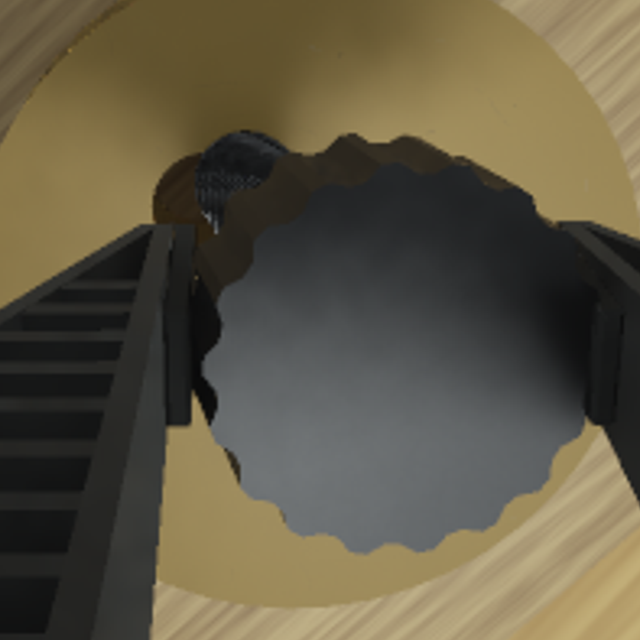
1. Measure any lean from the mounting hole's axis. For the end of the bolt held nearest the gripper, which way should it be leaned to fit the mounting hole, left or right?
left
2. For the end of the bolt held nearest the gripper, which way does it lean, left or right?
right
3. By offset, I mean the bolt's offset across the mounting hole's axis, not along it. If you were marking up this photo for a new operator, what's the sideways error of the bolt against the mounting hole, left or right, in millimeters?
Right, 5 mm
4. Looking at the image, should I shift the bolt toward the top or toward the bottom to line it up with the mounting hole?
Shift it toward the bottom of the image.
